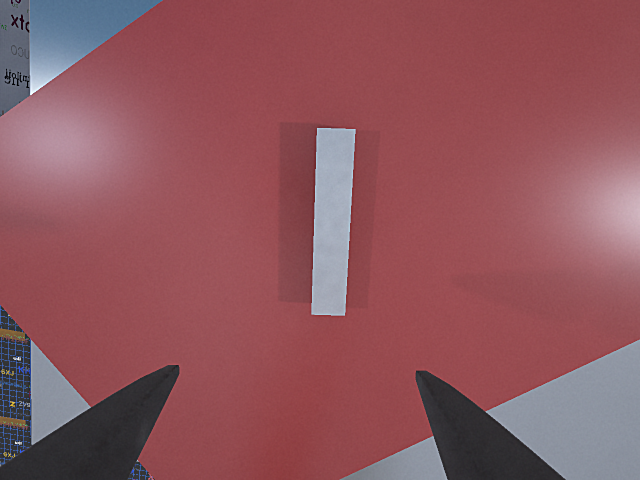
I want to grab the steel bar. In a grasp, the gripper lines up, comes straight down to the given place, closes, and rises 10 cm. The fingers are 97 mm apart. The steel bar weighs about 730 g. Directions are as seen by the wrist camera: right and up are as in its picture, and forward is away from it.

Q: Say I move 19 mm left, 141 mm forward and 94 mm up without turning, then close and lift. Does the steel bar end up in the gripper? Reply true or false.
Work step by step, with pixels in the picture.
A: Open fingertips: (225, 188) and (344, 191)
Their height above the table: 6 mm
Way in: a finger hits the steel bar at (345, 196).
Answer: false
